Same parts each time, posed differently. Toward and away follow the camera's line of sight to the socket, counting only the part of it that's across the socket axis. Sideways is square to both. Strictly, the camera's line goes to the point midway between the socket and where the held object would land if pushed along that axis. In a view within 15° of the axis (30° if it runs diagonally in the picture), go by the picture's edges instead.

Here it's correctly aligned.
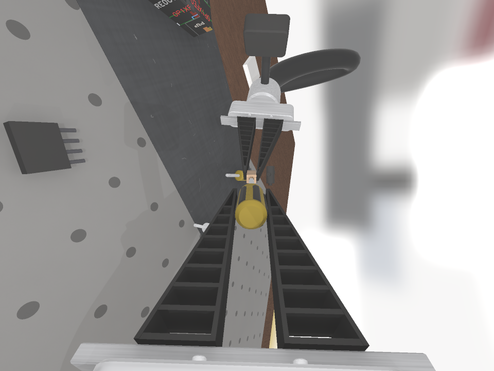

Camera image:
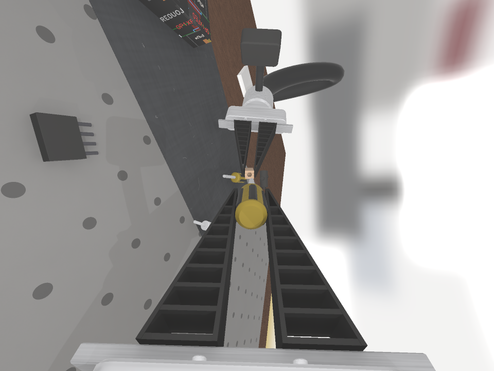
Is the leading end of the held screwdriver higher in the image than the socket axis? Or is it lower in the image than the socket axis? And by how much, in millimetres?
Lower, 2 mm
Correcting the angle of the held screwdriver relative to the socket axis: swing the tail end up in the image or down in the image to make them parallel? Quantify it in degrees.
Up, 3 degrees
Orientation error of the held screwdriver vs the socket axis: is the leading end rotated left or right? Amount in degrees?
Right, 3 degrees
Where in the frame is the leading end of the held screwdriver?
[251, 180]
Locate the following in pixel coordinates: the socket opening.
[249, 174]
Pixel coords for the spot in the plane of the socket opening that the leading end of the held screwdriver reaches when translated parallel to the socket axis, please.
[250, 176]

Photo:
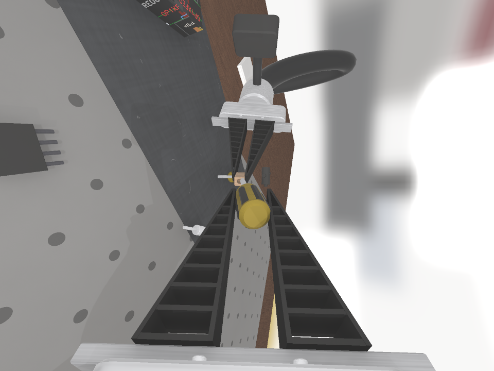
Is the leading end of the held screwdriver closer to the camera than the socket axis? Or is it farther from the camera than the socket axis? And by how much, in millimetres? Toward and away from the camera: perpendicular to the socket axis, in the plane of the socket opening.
Closer, 3 mm
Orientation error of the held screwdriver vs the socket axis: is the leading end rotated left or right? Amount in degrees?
Left, 8 degrees
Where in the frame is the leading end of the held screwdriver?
[242, 180]
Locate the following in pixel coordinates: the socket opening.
[239, 181]
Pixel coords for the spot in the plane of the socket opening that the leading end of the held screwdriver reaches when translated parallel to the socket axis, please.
[242, 179]

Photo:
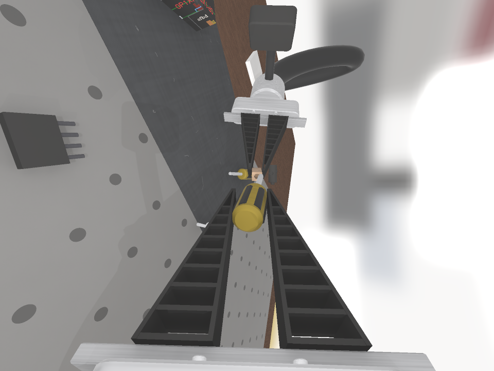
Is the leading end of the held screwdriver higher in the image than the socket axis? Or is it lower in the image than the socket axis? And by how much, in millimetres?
Higher, 1 mm
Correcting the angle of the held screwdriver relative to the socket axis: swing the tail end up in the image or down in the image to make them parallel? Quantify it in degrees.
Up, 5 degrees
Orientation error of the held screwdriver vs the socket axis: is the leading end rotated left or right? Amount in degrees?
Right, 9 degrees
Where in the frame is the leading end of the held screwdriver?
[260, 176]
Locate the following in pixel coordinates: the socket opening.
[256, 176]
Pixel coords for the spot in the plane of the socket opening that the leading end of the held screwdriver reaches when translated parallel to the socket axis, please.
[260, 175]

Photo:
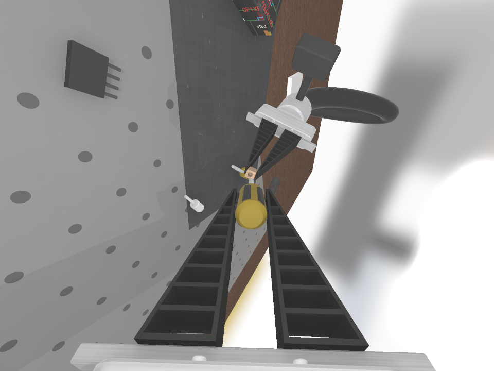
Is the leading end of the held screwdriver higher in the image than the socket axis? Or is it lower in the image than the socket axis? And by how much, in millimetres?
Lower, 3 mm
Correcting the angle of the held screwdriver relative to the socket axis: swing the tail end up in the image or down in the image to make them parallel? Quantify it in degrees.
Up, 4 degrees
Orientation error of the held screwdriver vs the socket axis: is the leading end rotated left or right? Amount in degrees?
Left, 8 degrees
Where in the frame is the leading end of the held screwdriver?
[251, 180]
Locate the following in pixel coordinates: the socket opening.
[250, 174]
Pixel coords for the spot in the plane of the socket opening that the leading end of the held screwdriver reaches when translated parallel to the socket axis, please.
[253, 176]

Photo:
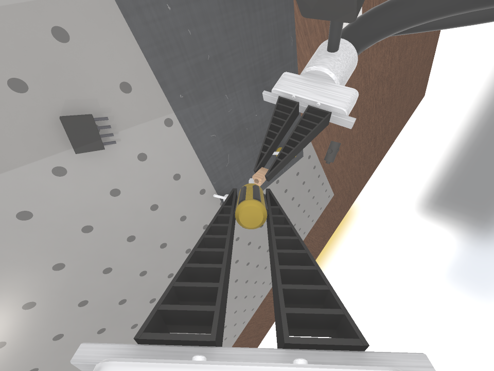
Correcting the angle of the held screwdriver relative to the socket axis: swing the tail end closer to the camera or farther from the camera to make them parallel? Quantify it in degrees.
Farther, 30 degrees
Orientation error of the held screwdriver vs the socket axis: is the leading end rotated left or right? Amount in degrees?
Left, 11 degrees
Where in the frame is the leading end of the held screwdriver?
[251, 180]
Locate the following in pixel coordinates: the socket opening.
[256, 181]
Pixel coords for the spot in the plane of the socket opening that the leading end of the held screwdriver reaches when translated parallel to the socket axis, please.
[252, 179]

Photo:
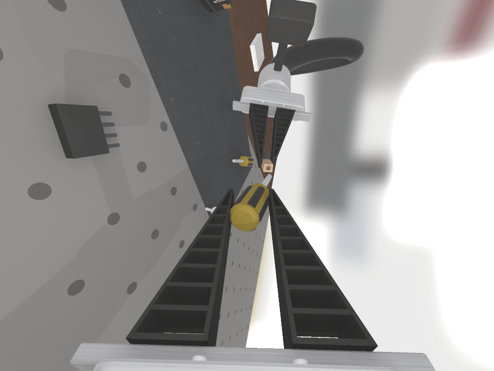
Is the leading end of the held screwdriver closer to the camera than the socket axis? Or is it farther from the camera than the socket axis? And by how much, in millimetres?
Farther, 1 mm
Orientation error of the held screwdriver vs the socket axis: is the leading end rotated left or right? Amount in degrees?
Right, 18 degrees
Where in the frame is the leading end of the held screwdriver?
[269, 176]
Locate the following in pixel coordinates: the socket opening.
[268, 168]
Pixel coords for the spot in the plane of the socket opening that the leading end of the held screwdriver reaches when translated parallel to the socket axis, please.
[266, 169]

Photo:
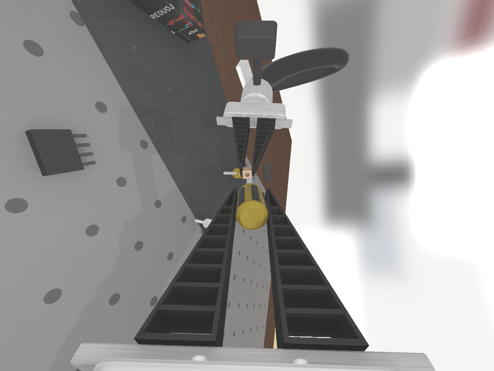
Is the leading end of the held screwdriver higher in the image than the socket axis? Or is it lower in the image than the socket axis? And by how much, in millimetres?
0 mm
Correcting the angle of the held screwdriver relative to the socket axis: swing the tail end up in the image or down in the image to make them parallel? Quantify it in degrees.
Up, 1 degree
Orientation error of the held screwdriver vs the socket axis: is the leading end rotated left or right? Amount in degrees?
Left, 1 degree
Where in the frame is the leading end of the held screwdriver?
[249, 179]
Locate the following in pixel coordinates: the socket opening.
[247, 174]
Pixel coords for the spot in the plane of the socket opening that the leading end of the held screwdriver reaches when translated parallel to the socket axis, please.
[249, 174]
